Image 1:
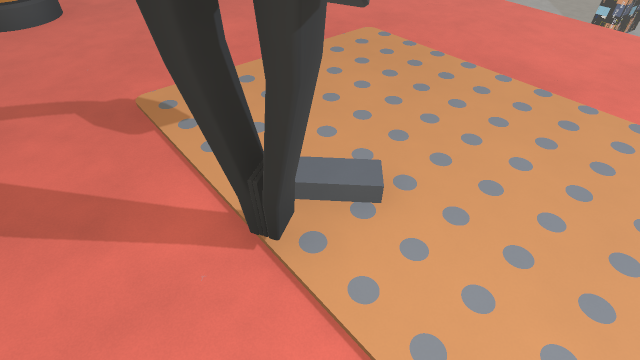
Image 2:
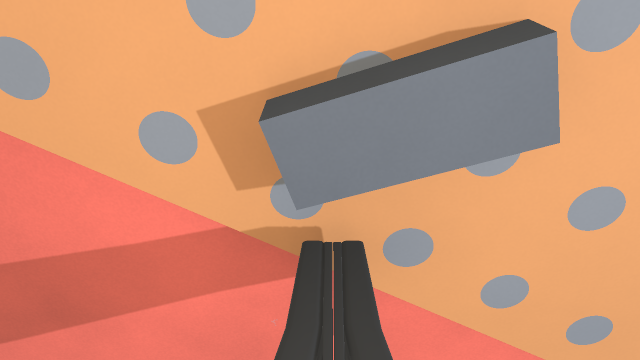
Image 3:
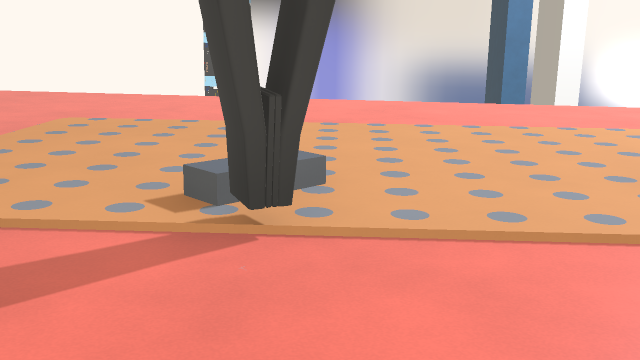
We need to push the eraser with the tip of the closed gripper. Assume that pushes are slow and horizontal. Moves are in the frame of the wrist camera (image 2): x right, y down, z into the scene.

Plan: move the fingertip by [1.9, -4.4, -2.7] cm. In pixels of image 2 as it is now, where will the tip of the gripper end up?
[443, 51]

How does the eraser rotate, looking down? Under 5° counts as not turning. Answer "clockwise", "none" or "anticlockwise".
clockwise
